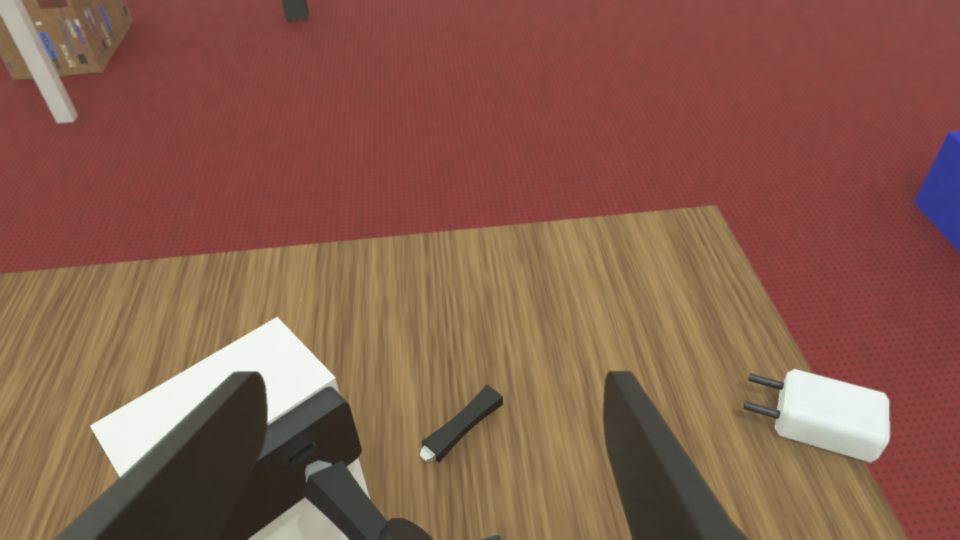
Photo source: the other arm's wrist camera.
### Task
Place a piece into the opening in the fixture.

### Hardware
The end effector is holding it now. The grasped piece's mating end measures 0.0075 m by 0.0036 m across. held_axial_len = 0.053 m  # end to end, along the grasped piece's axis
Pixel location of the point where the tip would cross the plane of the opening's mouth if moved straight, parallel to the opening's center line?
(306, 458)
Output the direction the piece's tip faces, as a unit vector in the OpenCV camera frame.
[-0.70, -0.53, 0.48]
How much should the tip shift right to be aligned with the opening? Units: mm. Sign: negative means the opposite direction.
0.0
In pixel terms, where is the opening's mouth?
(302, 454)
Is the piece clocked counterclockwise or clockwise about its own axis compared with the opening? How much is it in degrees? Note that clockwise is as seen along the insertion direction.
clockwise, 27 deg
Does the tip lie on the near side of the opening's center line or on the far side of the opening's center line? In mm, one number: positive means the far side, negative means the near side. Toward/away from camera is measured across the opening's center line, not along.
2.8
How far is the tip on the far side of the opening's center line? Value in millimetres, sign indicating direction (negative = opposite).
2.8
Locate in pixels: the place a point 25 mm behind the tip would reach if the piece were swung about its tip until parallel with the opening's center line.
(362, 526)
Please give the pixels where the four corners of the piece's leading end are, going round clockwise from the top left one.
(307, 465), (318, 460), (317, 465), (305, 470)
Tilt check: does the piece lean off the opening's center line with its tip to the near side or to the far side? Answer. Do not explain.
near side
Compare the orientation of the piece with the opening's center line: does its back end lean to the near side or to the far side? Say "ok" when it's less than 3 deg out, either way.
far side
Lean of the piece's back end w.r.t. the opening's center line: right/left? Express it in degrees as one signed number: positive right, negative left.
1
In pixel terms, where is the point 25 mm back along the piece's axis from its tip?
(366, 527)
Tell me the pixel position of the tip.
(312, 465)
